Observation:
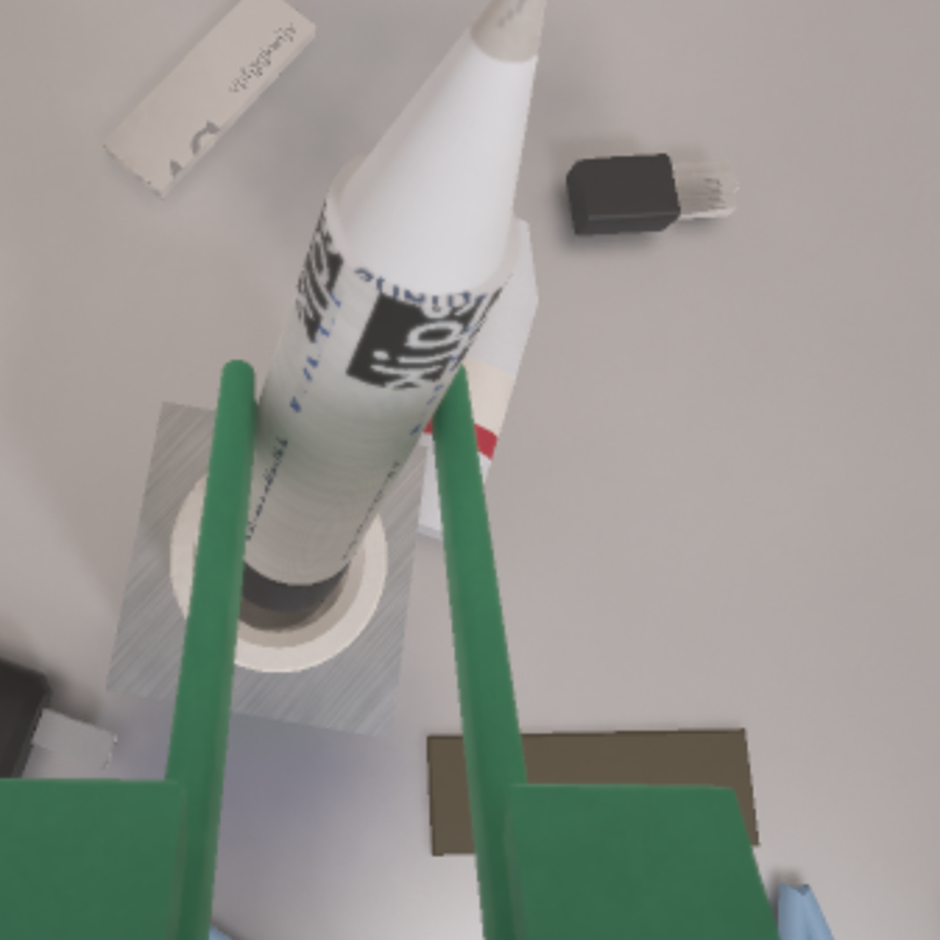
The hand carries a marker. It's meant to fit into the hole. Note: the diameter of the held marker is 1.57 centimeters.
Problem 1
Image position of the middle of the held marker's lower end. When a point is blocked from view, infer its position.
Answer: (280, 547)
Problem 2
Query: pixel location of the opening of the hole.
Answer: (278, 554)
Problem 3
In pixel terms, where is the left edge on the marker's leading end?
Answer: (222, 544)
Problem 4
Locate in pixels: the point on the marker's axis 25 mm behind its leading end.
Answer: (322, 451)
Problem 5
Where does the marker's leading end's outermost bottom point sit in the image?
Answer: (283, 606)
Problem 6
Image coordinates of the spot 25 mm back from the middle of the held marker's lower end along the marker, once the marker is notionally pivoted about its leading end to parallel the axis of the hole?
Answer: (287, 536)
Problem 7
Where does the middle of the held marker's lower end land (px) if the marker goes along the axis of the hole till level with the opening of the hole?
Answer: (277, 552)
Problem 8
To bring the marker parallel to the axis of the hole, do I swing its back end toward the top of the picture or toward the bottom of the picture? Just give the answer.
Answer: down
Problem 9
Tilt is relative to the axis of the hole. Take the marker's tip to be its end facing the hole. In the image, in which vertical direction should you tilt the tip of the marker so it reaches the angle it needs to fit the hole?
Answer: Up
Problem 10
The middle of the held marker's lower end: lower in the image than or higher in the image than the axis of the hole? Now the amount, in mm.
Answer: 0 mm
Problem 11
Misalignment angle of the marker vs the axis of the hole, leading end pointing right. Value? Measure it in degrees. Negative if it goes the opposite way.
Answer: -8
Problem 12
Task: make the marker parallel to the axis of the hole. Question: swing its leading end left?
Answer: no
